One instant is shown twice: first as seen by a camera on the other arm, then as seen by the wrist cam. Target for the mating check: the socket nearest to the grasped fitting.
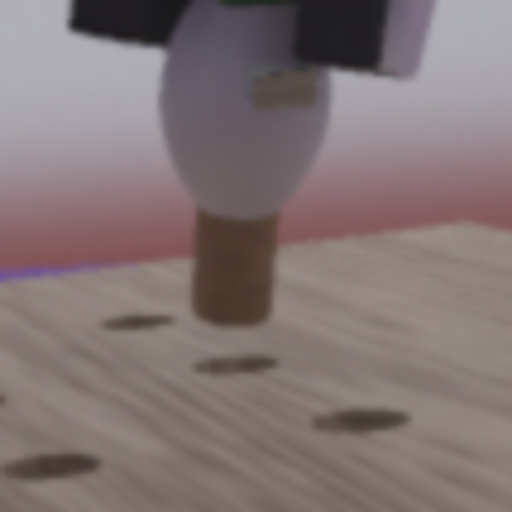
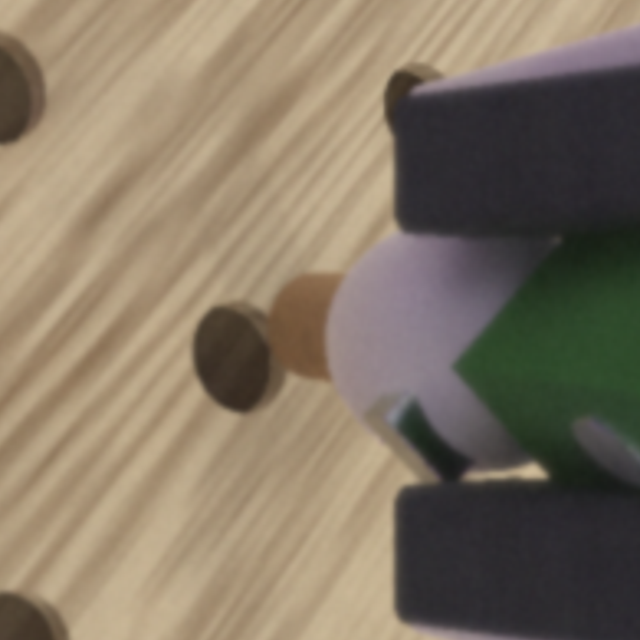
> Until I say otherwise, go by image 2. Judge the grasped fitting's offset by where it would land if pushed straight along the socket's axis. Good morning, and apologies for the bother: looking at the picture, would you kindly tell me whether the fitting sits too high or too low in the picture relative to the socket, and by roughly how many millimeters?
Too high, by 0.7 mm
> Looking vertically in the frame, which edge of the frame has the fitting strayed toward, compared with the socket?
The top edge
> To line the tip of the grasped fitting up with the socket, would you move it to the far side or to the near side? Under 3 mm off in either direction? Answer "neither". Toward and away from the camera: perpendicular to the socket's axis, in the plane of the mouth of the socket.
near side
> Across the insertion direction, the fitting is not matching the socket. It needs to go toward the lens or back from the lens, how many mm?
Toward the lens, 4.3 mm.
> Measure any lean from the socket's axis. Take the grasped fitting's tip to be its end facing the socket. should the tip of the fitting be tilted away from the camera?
no
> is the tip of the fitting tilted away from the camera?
yes
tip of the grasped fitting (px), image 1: [231, 311]
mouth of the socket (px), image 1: [234, 365]
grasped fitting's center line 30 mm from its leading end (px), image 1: [248, 41]
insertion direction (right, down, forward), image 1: [0.09, 0.99, 0.10]
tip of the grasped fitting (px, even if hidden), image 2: [314, 325]
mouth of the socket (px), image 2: [240, 356]
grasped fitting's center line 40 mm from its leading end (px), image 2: [601, 359]
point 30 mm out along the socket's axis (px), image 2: [488, 283]
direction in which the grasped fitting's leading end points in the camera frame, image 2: [-0.35, -0.07, 0.94]
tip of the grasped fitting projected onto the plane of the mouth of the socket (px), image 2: [279, 336]
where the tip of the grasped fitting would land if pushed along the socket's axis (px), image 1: [234, 357]
